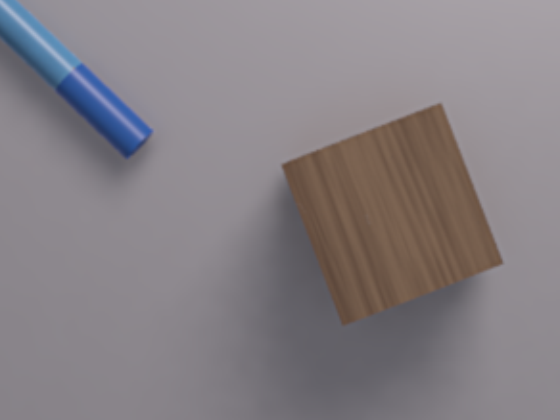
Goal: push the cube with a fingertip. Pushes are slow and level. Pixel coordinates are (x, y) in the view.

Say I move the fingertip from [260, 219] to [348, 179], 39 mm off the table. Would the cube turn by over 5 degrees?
Yes.
